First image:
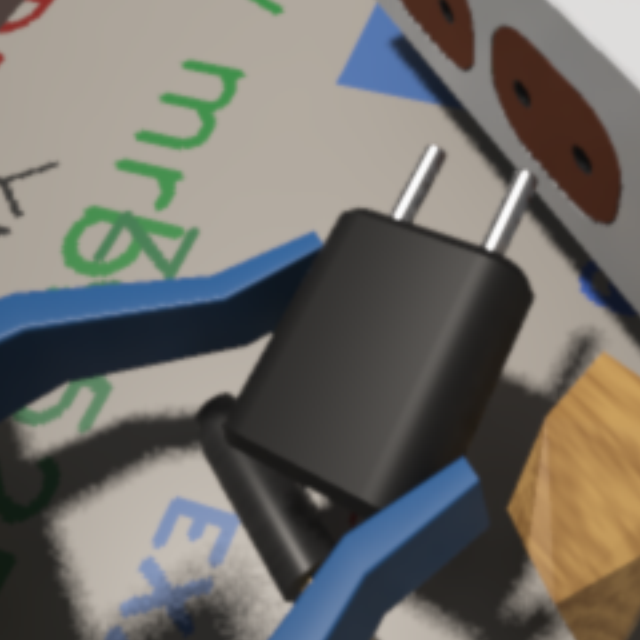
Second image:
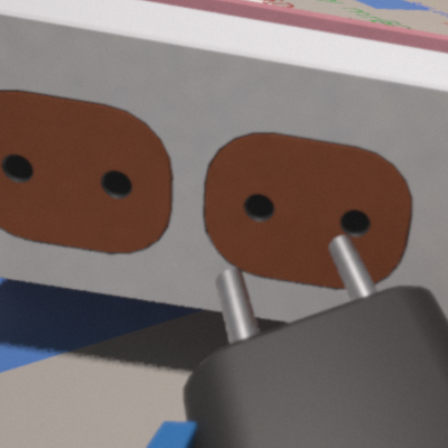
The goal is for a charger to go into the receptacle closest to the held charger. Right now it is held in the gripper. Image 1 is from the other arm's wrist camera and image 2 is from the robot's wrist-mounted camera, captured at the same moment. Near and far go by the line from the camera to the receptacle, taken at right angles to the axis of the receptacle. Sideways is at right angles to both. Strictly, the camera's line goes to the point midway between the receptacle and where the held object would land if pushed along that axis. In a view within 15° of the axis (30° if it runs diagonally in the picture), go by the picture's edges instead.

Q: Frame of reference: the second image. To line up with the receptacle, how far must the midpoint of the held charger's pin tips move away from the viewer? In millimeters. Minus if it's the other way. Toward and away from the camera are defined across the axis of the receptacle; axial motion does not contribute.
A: 0.2
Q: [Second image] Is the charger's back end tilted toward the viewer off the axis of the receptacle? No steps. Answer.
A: No
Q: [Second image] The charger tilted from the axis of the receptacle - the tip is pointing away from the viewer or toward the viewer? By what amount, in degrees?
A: 3° toward
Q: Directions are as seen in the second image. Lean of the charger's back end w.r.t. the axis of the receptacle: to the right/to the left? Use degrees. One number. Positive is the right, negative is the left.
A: 33
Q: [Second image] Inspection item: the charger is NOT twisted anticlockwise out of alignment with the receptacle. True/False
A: False
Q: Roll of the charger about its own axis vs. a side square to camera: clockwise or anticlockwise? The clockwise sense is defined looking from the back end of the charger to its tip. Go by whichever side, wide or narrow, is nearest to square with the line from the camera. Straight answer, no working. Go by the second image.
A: Clockwise
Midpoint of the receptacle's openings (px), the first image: (550,125)
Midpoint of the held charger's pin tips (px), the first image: (481,161)
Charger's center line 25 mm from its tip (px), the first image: (419,285)
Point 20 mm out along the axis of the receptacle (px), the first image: (459,174)
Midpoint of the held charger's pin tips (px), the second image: (286,258)
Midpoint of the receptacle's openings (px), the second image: (307,215)
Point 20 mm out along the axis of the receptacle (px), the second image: (279,276)
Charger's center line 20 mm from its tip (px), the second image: (322,357)
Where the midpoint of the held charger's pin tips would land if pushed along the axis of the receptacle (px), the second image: (306,214)
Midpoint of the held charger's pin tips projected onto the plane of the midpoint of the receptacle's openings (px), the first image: (550,124)
